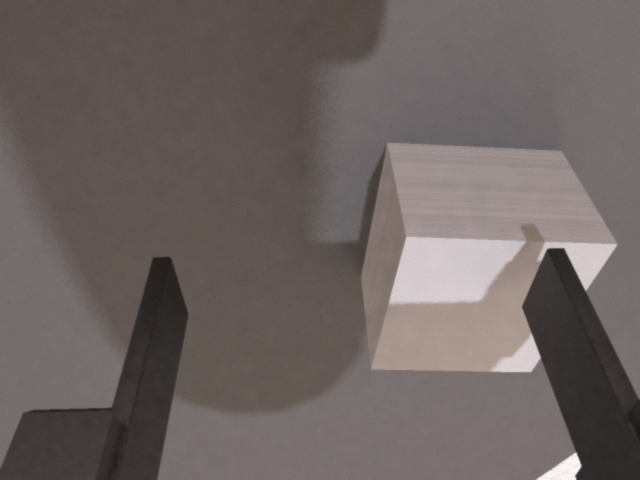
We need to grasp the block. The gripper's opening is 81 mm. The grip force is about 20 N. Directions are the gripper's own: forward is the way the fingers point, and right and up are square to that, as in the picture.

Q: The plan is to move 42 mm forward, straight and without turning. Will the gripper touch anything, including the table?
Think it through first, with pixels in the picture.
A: Path of the gripper's tip: (357, 283) to (346, 170)
Height above the table: 44 mm to 2 mm
After 7 mm, a finger hits the block at (514, 285).
Answer: Yes

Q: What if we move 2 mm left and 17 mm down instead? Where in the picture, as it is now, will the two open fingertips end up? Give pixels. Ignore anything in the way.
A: (186, 330) and (507, 322)

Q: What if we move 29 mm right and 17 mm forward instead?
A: (306, 233) and (624, 226)

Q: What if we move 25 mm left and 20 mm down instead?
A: (99, 341) and (415, 333)
